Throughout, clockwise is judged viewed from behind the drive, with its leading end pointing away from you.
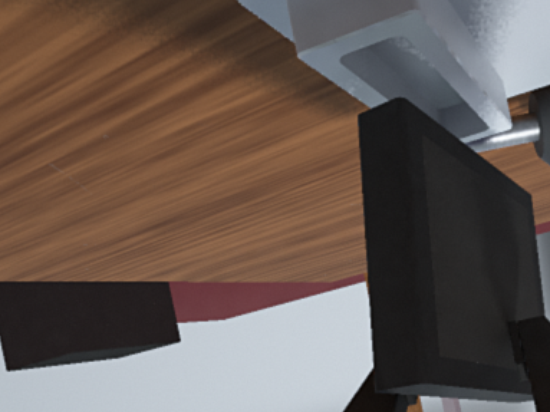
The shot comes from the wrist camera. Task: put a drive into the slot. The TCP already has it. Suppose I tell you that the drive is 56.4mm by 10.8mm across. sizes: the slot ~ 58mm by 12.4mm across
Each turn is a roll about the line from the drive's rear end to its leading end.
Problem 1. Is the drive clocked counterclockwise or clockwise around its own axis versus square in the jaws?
Counterclockwise
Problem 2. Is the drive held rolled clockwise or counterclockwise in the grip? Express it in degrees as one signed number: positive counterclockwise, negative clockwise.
23
